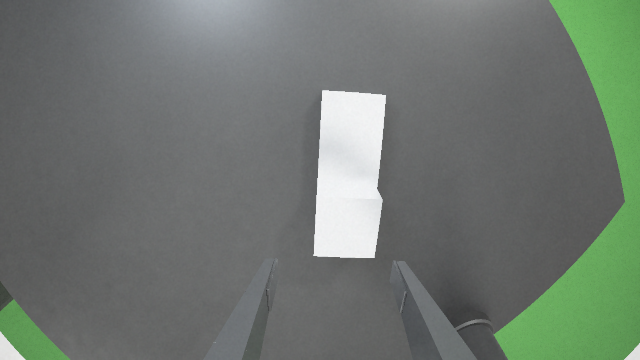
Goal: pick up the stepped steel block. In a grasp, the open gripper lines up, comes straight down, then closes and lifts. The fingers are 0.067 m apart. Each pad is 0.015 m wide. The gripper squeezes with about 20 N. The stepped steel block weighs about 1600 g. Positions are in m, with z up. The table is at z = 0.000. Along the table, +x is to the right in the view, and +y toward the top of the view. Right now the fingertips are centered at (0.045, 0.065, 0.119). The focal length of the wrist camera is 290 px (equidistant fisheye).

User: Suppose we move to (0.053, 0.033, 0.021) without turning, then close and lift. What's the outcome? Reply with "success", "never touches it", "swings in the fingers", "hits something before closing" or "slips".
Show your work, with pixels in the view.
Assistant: Open fingertips: (303, 237) and (374, 239)
Their height above the table: 0.021 m
Way in: clear.
The fingers overlap it by 0.022 m from their tips.
Width at the pads: 0.053 m
Once gripped, the pads press on it head-on.
Weight: about 1600 g
Center of mass: (347, 189), 0.050 m horizontally from the middle of where it's gripped
That's more twist than the pads can resist.
Answer: swings in the fingers

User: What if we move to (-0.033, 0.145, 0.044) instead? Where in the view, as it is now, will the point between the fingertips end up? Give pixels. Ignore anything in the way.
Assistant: (231, 120)

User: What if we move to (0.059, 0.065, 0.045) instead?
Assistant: (348, 218)

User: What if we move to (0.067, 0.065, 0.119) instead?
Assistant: (370, 270)

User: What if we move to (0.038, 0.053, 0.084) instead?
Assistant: (322, 256)

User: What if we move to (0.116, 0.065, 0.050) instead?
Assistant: (417, 219)

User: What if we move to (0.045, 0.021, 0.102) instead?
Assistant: (332, 306)

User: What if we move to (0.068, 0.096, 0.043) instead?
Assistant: (360, 181)
